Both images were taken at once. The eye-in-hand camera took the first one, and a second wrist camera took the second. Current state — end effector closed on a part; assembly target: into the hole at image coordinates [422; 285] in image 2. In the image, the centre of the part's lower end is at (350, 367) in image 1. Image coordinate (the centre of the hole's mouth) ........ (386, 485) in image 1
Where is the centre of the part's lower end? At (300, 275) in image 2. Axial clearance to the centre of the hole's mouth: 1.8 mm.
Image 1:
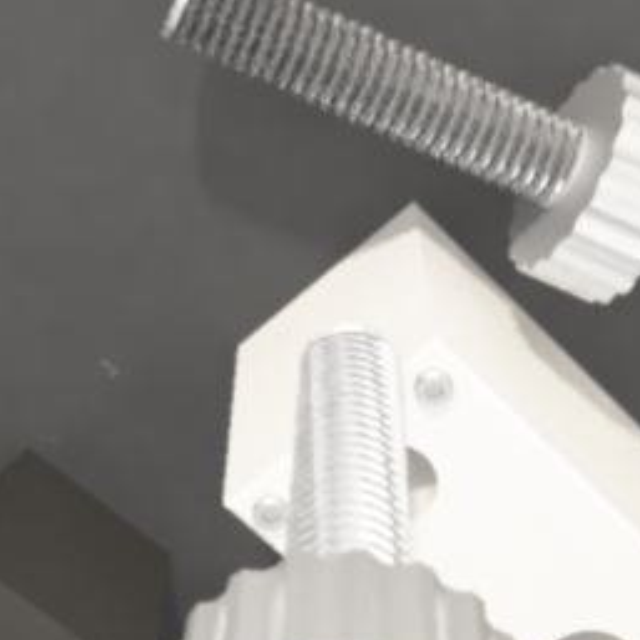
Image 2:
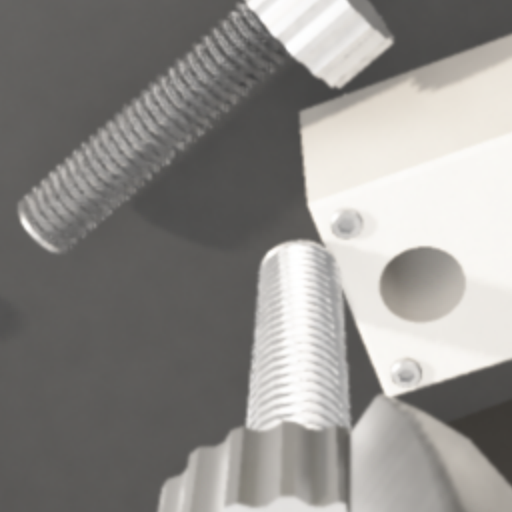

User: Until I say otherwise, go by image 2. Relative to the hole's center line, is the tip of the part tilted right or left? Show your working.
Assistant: Tip at (300, 275)
50 mm back along its center line: (298, 439)
If it were straight, that would be at (311, 434)
The difference has a component of 13.6 px left
At about 6.71 px/mm, that's 13.6 / 6.71 = 2.0 mm
Its rear end leans asin(2.0 / 50) = 2° that way, so its tip points right
=> right
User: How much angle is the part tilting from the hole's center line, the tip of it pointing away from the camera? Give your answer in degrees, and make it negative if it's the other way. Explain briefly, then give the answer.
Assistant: Tip at (300, 275)
50 mm back along its center line: (298, 439)
If it were straight, that would be at (311, 434)
The difference has a component of 3.4 px away from the camera
At about 5.66 px/mm, that's 3.4 / 5.66 = 0.6 mm
Its rear end leans asin(0.6 / 50) = 1° that way, so its tip points toward the camera
=> -1
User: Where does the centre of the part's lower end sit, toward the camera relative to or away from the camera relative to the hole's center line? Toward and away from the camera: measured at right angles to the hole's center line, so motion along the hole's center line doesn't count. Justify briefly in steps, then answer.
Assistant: Image 2: tip at (300, 275), hole at (422, 285)
Image 1: tip at (350, 367), hole at (386, 485)
Let g be the gap along the axis, d the offset away from image 2's camera, and s the offset to the right in image 2
s ≈ -22.6 mm
In image 2 it looks -7.4 mm out along the axis: 0.49 g + 0.87 d + 0.09 s = -7.4
In image 1 it looks -4.0 mm across the axis (right is positive): -0.89 d + 0.46 s = -4.0
Solving: g = 1.8 mm, d = -7.2 mm
=> toward
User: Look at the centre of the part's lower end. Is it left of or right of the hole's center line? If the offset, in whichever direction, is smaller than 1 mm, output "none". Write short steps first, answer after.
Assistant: Tip at (300, 275), hole at (422, 285)
Gap along the axis ≈ 1.8 mm
Pushed straight in, it lands at (299, 270)
Its miss has a component of 118.4 px left
Scale that way ≈ 5.24 px/mm
Offset = 118.4 / 5.24 = 22.6 mm
=> left
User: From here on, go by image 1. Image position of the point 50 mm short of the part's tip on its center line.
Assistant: (347, 572)
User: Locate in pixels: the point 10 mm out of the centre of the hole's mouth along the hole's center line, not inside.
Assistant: (389, 523)
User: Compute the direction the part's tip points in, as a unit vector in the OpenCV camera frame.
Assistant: [0.07, -0.38, 0.92]
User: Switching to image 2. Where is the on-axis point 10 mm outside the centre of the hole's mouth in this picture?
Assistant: (429, 311)
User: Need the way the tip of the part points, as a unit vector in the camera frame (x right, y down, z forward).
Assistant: [0.07, -0.38, 0.92]
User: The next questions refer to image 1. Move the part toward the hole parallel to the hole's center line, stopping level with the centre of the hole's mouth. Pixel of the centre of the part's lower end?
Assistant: (350, 361)
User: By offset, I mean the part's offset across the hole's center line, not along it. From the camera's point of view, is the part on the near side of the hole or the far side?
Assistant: The near side.
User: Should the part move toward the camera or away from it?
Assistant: away
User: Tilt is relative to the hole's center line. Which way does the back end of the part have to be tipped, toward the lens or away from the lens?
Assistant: Away from the lens
